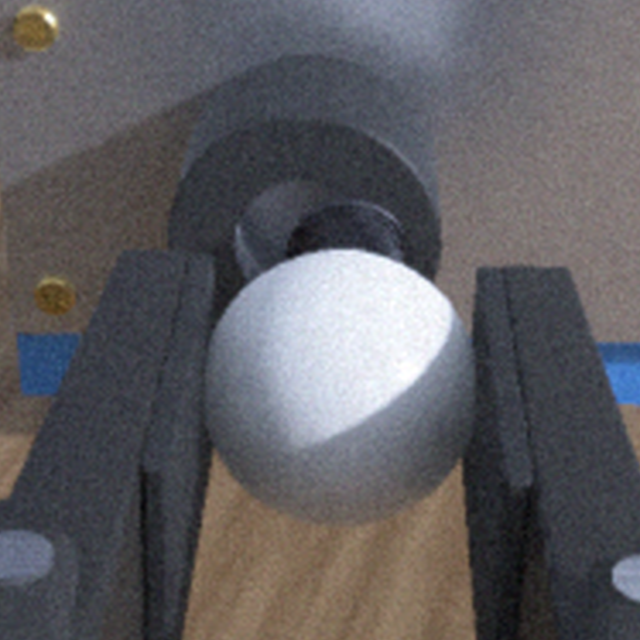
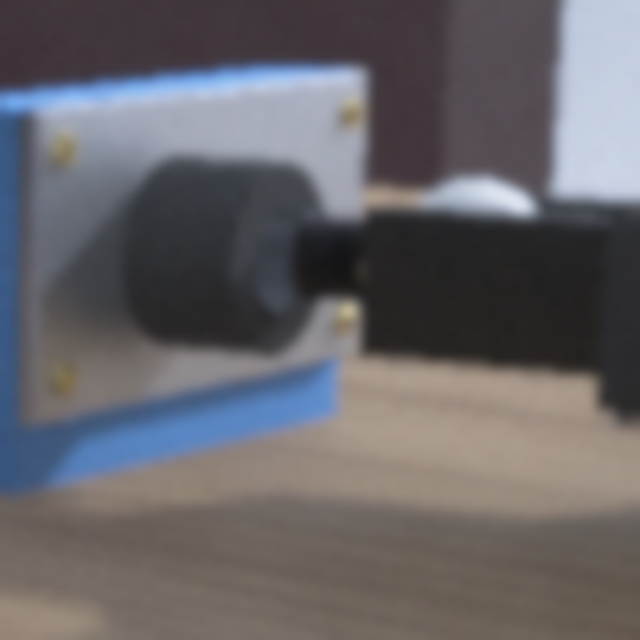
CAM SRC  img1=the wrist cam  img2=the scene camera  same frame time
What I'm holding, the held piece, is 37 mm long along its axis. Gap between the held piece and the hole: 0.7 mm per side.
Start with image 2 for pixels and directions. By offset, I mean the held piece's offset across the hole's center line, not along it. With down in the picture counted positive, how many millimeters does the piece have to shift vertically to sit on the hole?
0.7 mm
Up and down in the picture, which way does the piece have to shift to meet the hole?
Down
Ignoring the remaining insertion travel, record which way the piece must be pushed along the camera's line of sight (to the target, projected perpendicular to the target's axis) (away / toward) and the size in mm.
Toward, 4.2 mm
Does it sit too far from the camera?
Yes.
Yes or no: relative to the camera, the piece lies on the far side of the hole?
Yes
